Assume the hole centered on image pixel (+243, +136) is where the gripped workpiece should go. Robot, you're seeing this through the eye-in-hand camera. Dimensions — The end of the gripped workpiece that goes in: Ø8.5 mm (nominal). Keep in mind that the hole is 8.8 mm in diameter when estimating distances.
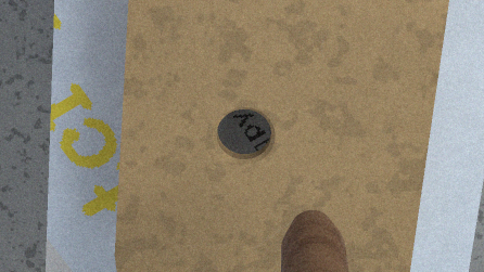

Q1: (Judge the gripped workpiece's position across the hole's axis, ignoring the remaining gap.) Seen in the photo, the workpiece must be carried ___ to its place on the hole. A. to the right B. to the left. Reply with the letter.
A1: B
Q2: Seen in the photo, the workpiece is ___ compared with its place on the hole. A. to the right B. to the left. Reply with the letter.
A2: A
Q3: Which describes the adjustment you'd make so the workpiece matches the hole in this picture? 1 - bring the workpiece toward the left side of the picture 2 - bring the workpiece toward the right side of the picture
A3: 1
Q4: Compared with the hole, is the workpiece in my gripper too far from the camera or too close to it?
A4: It's too far from the camera.
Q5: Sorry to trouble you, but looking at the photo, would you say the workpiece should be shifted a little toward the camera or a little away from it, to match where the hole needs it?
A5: toward
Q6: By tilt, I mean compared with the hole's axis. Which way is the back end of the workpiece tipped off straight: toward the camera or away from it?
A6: The back end is tipped toward the camera.
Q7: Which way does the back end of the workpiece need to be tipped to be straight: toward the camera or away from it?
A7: The back end needs to be tipped away from the camera.
